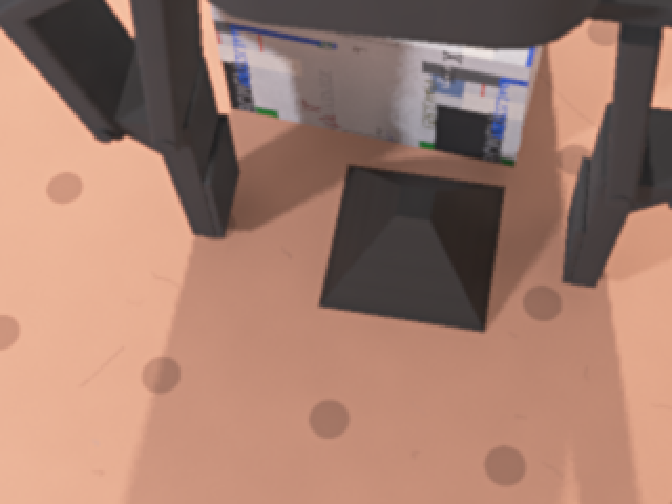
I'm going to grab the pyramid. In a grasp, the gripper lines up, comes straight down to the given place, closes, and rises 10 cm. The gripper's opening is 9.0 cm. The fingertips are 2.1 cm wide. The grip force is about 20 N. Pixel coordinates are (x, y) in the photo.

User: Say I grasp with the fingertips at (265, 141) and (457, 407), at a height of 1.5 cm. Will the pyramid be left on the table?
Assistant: Yes
